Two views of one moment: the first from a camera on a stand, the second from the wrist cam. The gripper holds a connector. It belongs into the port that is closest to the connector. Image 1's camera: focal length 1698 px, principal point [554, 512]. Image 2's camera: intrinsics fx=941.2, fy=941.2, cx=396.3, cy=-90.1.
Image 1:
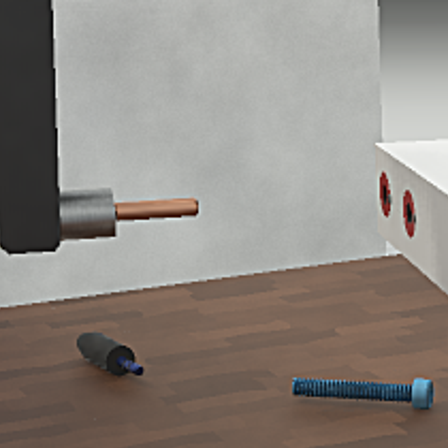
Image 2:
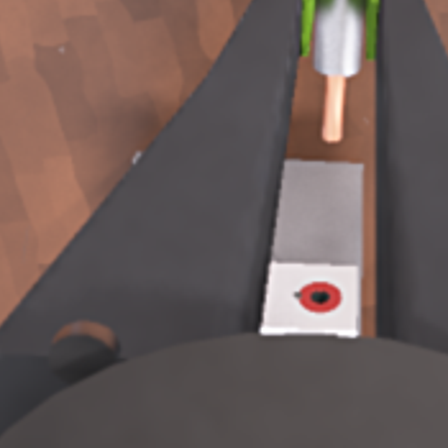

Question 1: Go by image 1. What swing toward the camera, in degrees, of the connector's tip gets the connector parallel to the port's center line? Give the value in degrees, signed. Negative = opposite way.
0
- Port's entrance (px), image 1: [385, 194]
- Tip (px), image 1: [197, 206]
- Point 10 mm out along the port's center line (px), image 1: [341, 197]
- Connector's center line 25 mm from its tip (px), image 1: [79, 214]
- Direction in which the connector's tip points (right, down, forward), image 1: [0.94, -0.12, 0.31]
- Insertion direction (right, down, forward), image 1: [0.94, -0.12, 0.31]
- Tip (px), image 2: [331, 138]
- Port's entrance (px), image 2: [320, 297]
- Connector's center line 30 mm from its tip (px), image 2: [340, 10]
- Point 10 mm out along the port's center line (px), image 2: [322, 261]
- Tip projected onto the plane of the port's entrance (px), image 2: [321, 296]
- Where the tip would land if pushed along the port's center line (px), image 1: [384, 194]
